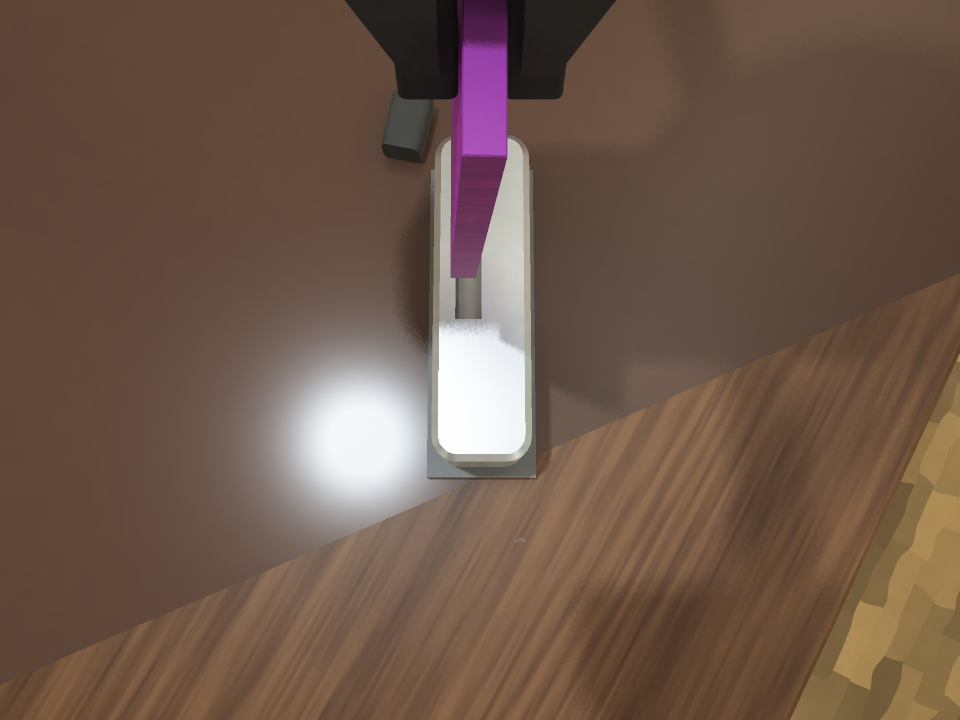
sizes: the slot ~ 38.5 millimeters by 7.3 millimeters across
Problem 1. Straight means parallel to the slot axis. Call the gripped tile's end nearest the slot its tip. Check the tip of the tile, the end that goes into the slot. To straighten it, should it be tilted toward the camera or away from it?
Toward the camera
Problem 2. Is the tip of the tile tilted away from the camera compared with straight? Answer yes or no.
yes
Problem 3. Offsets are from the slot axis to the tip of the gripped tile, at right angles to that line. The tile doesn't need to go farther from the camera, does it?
Yes, it does.
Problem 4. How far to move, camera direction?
4.6 mm away from the camera.
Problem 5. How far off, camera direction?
4.6 mm too close to the camera.
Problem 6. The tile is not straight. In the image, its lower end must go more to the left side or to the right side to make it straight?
right
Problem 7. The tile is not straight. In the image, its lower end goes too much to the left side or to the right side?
left
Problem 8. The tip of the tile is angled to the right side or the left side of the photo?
It is angled to the left side.
